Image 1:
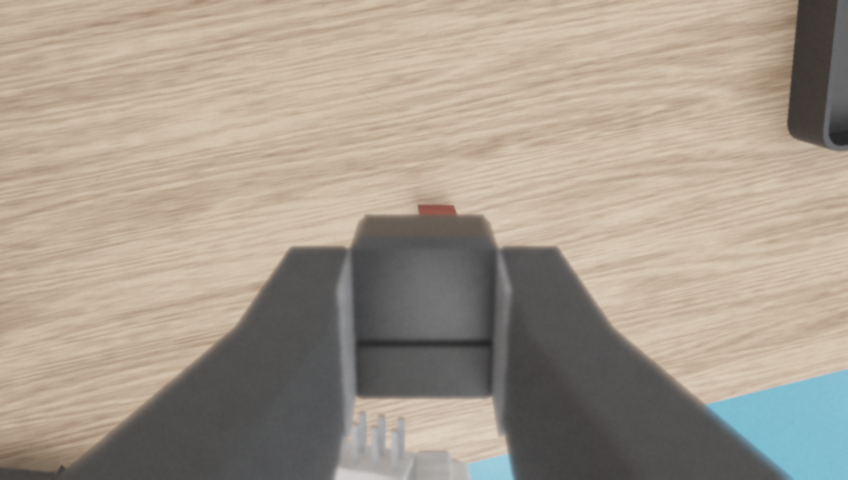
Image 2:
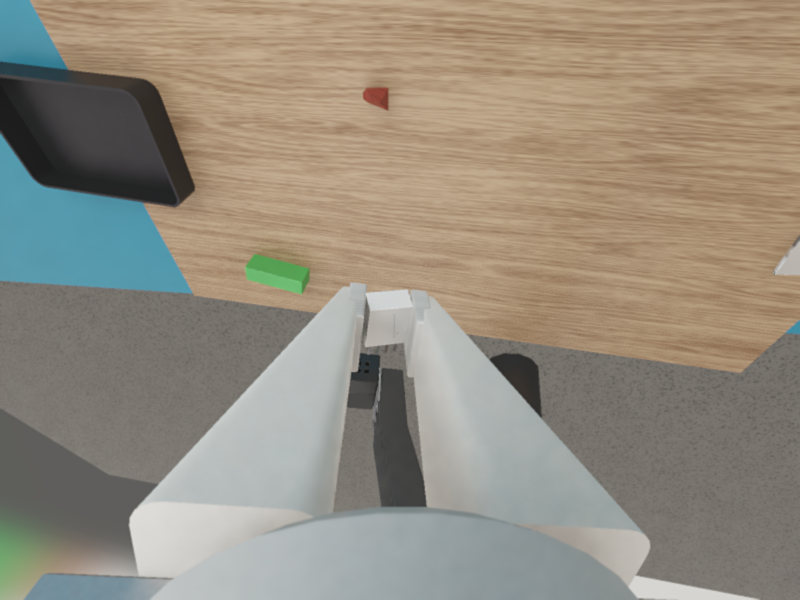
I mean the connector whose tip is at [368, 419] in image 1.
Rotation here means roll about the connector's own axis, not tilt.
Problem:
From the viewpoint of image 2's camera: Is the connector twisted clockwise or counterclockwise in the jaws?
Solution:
counterclockwise

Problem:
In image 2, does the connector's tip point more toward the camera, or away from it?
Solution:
away

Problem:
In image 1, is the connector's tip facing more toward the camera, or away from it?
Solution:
toward

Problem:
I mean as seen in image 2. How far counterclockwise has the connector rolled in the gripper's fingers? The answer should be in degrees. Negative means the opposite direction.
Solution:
+15
